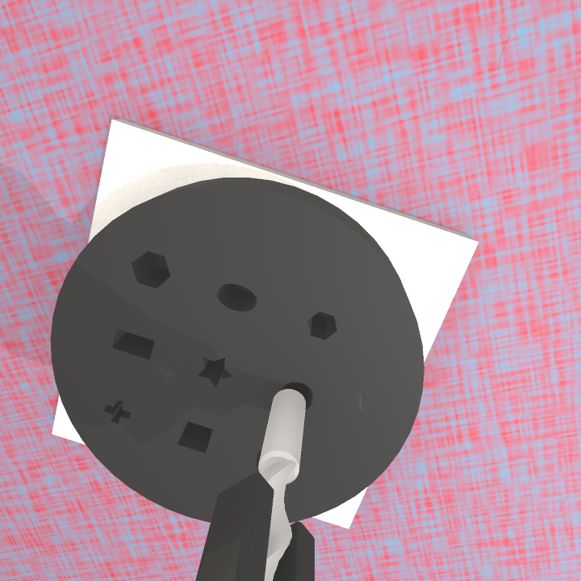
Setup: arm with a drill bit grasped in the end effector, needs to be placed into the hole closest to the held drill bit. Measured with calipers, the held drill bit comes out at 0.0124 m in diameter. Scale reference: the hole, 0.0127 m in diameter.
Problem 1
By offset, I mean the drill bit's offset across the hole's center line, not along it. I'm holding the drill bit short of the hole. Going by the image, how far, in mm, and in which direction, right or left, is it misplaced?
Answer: 2 mm, left
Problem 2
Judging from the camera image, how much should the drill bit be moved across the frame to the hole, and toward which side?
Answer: 2 mm toward the right
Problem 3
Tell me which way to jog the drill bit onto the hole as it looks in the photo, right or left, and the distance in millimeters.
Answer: Right, 2 millimeters
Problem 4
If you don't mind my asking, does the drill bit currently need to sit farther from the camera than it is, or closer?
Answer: closer
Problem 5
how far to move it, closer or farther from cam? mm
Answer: closer, 2 mm
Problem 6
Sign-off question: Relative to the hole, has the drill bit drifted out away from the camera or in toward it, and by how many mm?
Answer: Out away from the camera, 2 mm
